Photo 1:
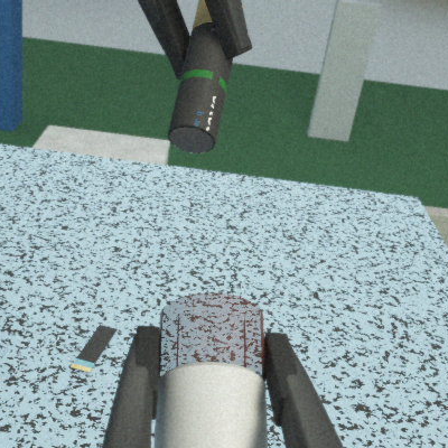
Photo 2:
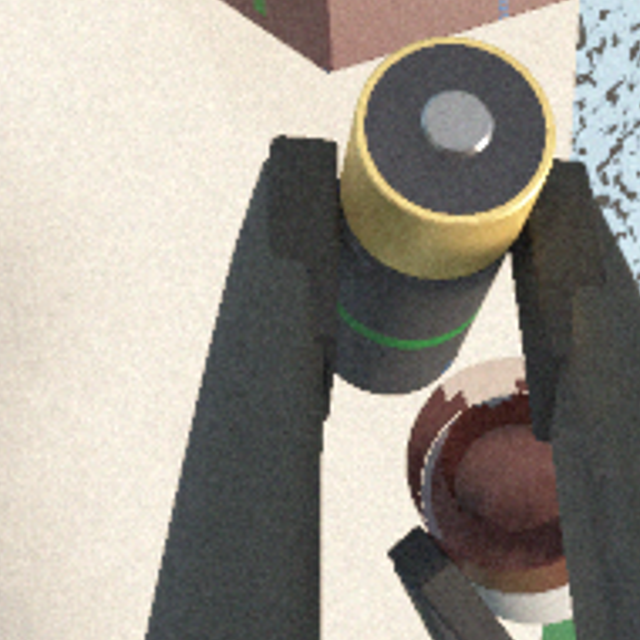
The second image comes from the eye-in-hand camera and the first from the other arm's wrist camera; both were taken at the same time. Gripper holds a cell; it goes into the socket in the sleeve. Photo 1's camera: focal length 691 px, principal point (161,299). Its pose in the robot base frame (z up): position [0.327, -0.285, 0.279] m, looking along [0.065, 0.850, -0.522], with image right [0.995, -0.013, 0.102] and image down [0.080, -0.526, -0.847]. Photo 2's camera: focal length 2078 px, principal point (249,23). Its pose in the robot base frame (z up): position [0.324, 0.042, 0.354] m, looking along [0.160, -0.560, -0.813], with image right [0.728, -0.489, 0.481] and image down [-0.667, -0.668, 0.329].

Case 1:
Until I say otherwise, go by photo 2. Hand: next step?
Tilt the cell's back end 12 degrees left, pivoting on its tip. Move the cell 8 mm right. Then push it straight in.
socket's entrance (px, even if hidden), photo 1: (211,316)
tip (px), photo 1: (191,140)
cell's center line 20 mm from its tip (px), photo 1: (203,84)
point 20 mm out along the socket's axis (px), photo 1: (211,247)
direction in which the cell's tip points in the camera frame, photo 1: [-0.20, 0.92, -0.33]
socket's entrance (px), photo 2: (512,461)
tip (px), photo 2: (387,320)
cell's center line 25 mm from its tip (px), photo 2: (416,237)
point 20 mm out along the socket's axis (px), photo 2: (499,420)
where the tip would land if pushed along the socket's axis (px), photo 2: (448,463)
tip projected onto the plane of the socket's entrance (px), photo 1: (186,323)

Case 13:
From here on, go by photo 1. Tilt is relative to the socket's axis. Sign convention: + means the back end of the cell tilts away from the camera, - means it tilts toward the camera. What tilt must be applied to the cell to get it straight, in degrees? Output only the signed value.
+8

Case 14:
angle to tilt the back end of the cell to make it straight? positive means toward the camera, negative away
-8°

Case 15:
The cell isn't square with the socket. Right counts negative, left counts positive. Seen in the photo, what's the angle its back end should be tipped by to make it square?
10°

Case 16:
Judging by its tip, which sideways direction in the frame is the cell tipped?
Left
